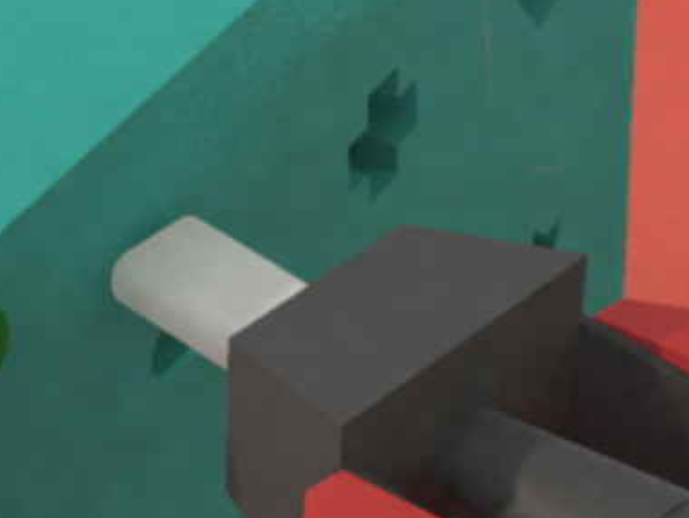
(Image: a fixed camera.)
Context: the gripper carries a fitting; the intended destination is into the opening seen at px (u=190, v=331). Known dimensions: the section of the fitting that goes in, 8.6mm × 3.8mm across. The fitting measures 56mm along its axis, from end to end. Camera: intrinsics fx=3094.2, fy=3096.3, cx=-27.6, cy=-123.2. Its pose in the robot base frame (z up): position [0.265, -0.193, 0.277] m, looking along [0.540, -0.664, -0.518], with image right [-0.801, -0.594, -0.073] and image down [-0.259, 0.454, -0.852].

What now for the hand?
Swing the fitting's back end 9 degrees toward the top of the picture and 7 degrees to the far side, pivoting on its tip. Shift the fitting 3.9 mm toward the bottom of the picture and 11.2 mm to the far side. Then guide it straight in.
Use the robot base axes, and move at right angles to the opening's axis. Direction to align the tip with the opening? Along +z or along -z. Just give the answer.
-z
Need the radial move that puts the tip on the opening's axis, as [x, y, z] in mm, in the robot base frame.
[0.0, -5.2, -10.7]
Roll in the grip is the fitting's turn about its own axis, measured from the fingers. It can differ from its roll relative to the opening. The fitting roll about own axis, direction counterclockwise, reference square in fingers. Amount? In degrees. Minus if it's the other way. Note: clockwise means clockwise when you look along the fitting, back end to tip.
5
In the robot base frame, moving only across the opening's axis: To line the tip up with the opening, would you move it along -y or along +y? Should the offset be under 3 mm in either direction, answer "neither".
-y
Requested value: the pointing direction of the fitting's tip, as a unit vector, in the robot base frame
[0.98, -0.19, 0.03]
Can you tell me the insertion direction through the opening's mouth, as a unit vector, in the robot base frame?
[1.00, 0.00, 0.00]
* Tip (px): [154, 256]
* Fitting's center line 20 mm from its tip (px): [374, 394]
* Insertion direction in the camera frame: [-0.80, -0.26, 0.54]
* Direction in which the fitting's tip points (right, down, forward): [-0.67, -0.37, 0.64]
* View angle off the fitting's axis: 56 degrees
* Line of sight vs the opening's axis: 64 degrees
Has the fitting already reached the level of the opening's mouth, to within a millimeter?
Yes
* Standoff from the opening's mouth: 0.9 mm
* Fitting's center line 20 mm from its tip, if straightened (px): [409, 355]
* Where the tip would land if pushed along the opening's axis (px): [143, 251]
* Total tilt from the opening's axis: 11 degrees
